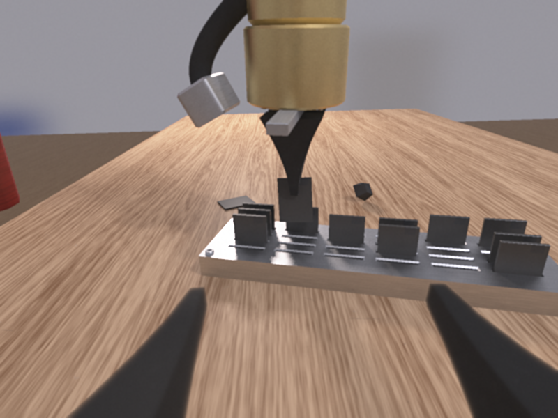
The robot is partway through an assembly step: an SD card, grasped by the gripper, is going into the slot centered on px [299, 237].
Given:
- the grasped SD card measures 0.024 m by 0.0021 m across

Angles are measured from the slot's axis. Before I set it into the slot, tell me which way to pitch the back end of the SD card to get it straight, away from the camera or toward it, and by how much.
Toward the camera by 7°
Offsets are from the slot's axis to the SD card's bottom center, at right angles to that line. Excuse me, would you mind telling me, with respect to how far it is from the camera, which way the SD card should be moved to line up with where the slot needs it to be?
Nearer the camera
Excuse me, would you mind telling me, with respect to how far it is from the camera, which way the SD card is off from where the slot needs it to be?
Too far from the camera
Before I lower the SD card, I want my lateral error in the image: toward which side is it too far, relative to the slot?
The left.
